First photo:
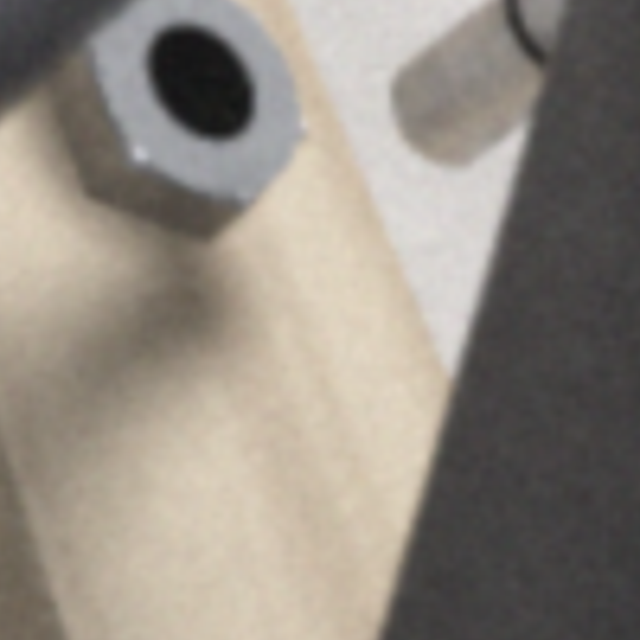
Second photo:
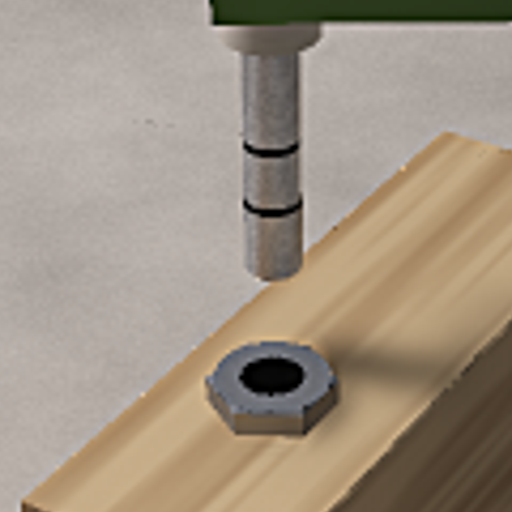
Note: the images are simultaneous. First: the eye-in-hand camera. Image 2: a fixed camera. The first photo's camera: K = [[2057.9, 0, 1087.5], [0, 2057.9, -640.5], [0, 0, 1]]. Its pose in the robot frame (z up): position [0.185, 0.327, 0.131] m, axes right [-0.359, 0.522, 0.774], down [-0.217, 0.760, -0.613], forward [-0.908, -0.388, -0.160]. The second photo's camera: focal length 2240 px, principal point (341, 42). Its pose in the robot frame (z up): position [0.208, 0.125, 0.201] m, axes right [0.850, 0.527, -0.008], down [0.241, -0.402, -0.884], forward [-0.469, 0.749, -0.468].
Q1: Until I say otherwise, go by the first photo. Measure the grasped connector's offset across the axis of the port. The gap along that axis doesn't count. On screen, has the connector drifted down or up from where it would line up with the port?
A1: Down
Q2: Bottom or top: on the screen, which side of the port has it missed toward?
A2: bottom
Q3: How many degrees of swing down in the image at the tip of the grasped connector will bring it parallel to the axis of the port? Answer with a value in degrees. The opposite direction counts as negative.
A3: +0.2
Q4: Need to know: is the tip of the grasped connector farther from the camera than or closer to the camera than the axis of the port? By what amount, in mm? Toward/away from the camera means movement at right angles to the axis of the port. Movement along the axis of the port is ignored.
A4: farther, 2 mm
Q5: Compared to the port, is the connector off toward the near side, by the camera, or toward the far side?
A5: Toward the far side, 2 mm.
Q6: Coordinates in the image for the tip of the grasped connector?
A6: (424, 123)
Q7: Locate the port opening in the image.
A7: (201, 81)
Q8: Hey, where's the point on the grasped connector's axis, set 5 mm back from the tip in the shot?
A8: (493, 71)
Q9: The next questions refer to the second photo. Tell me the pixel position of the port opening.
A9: (272, 376)
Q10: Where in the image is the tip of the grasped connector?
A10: (273, 271)
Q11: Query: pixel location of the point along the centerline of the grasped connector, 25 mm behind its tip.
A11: (270, 73)
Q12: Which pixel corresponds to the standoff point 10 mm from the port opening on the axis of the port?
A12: (270, 300)
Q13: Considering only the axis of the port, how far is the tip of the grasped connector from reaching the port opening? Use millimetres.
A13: 8 mm
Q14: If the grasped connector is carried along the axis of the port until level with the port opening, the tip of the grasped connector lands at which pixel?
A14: (275, 328)
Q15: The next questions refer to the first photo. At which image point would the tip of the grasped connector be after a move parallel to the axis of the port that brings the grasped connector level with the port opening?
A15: (319, 203)
